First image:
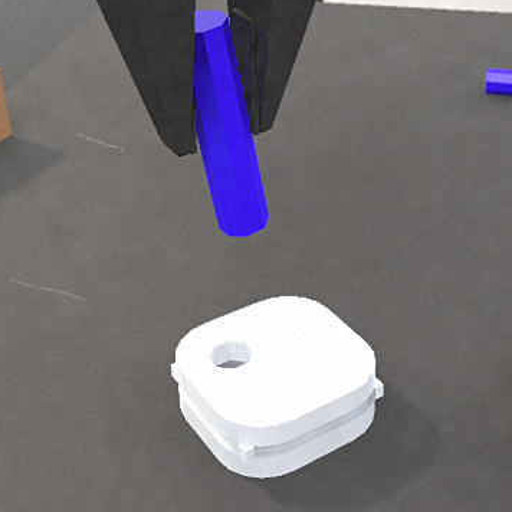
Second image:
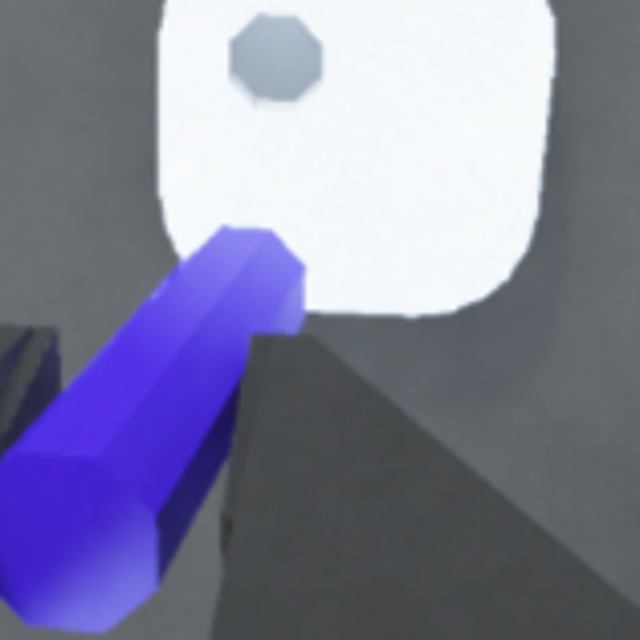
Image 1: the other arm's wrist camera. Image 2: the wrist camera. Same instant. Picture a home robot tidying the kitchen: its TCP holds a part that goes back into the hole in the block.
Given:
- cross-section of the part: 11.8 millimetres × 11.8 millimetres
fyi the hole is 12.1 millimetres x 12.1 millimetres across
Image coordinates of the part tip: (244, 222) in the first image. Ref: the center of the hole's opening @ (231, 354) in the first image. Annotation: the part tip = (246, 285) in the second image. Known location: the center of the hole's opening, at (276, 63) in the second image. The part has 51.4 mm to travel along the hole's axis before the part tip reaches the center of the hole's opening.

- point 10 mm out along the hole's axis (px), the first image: (229, 326)
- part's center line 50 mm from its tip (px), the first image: (204, 43)
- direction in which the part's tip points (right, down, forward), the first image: [0.09, 0.83, 0.54]
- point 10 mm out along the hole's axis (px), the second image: (272, 76)
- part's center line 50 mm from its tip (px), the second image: (88, 506)
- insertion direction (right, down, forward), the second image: [0.00, -0.40, 0.92]
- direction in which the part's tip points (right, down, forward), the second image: [0.14, -0.38, 0.92]
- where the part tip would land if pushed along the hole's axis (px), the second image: (270, 166)
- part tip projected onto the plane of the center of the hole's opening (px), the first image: (253, 379)

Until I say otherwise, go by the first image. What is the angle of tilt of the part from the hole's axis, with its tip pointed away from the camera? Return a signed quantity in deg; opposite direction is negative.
3

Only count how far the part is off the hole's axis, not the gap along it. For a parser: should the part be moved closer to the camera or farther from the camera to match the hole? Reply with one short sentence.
It should be moved farther from the camera.

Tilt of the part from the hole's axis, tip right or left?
right

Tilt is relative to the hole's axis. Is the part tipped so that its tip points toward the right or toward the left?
Its tip points toward the right.
